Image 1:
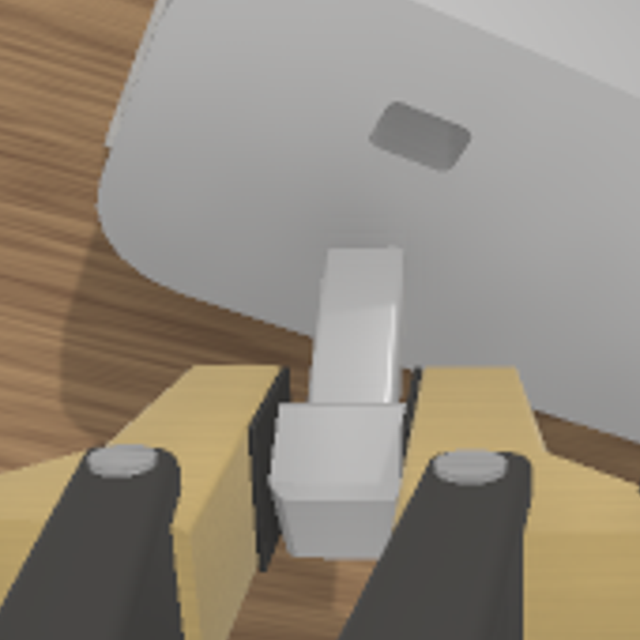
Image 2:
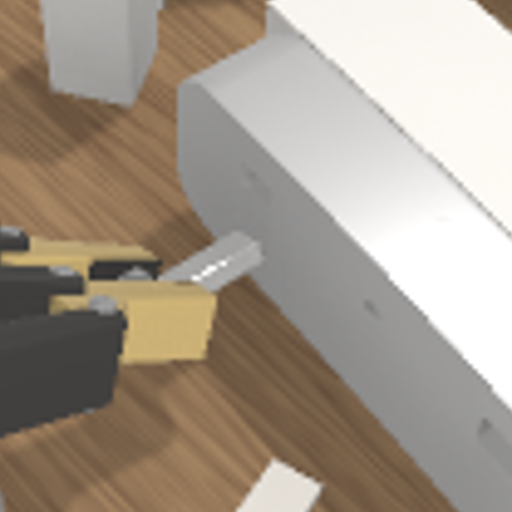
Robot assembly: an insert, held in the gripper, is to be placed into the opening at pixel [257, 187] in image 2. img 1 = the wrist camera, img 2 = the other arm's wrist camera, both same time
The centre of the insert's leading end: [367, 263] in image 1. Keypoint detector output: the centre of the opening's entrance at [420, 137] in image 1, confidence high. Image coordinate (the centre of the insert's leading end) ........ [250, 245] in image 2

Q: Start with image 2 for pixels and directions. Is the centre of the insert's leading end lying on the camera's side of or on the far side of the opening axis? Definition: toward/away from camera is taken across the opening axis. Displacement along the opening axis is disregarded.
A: Far side
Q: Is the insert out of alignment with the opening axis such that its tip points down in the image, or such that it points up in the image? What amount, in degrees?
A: 0 deg
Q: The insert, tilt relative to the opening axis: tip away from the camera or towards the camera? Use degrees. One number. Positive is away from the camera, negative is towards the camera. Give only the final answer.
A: 0
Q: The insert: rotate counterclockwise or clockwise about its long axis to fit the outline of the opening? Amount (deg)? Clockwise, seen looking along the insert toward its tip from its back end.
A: 28 deg clockwise
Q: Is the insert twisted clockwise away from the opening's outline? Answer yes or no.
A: No
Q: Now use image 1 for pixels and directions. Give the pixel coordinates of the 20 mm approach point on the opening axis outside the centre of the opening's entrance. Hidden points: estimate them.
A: [410, 293]
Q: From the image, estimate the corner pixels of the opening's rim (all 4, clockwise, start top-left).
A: [391, 98], [476, 132], [448, 174], [365, 143]
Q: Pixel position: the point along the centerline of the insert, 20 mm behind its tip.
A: [352, 422]
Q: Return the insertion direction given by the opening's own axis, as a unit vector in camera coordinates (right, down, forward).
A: [-0.01, -0.72, 0.70]
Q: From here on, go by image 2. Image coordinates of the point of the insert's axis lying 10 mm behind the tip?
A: [210, 269]
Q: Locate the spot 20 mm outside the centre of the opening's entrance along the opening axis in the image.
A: [172, 237]
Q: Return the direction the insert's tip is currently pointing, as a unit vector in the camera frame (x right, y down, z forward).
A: [0.82, -0.52, 0.25]
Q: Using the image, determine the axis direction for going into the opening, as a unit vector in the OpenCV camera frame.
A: [0.82, -0.52, 0.25]
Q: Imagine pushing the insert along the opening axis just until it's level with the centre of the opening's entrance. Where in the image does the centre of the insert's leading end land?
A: [258, 240]
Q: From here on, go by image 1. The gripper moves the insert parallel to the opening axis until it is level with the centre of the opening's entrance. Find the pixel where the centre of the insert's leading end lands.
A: [368, 249]
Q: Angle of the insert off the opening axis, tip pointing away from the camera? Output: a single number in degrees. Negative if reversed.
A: 0
